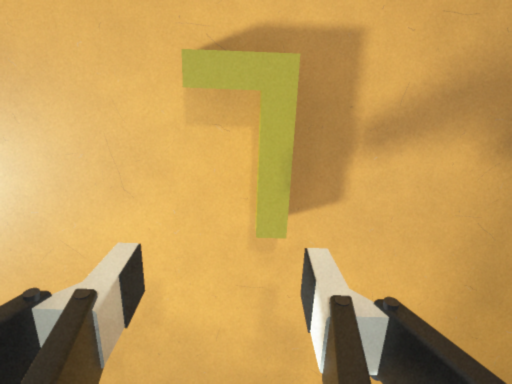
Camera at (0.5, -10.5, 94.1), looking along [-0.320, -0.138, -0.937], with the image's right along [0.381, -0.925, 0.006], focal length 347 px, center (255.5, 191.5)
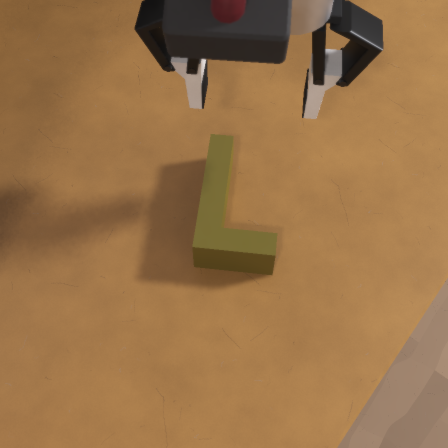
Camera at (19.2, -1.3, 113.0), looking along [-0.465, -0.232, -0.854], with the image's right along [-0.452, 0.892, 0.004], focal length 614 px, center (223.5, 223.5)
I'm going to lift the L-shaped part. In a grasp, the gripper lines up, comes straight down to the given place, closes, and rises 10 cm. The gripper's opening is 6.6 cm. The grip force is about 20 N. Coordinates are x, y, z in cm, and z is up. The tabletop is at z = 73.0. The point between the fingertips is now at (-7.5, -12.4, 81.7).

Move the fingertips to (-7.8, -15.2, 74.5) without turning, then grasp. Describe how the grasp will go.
It's held firmly, and lifts cleanly.

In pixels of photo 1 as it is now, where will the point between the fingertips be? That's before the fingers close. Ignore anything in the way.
(271, 224)

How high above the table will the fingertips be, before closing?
1.5 cm

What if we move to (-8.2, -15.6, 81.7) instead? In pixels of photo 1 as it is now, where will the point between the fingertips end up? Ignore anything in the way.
(285, 306)

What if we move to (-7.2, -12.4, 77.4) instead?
(231, 220)
